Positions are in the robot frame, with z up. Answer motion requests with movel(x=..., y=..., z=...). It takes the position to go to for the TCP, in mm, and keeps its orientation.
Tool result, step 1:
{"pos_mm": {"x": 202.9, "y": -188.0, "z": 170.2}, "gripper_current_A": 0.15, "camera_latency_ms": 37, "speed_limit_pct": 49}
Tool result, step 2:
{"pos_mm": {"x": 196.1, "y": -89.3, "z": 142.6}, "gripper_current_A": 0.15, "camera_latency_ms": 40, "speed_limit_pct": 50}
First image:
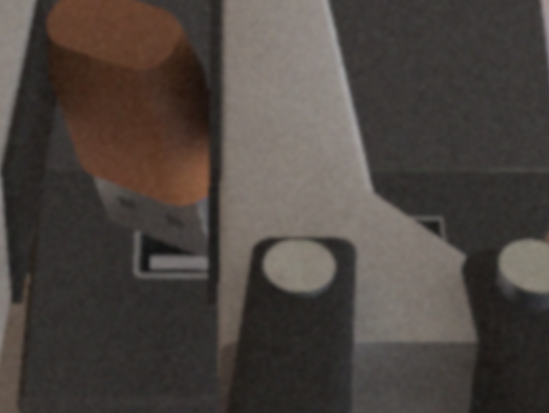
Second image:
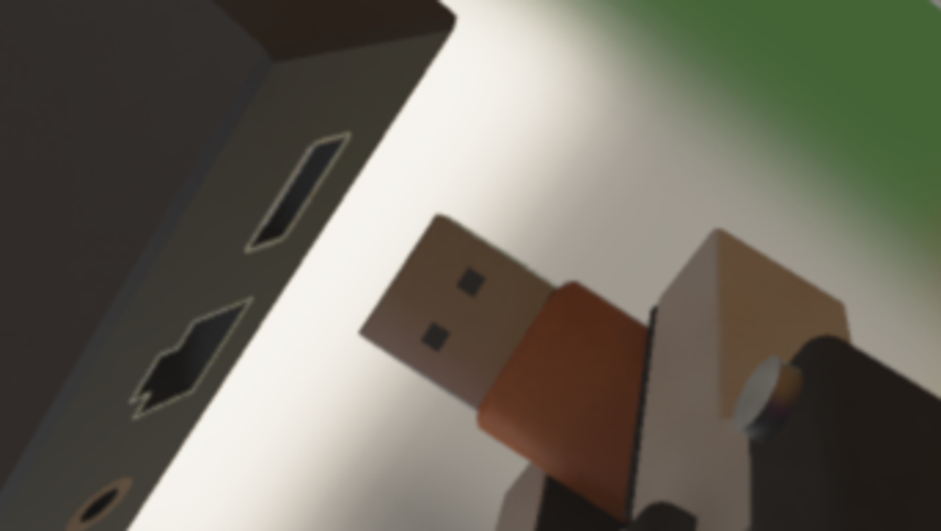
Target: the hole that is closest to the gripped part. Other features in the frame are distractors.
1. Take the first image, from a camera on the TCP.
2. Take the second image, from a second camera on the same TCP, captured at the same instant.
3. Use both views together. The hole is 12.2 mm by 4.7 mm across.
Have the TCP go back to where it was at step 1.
movel(x=202.9, y=-188.0, z=170.2)
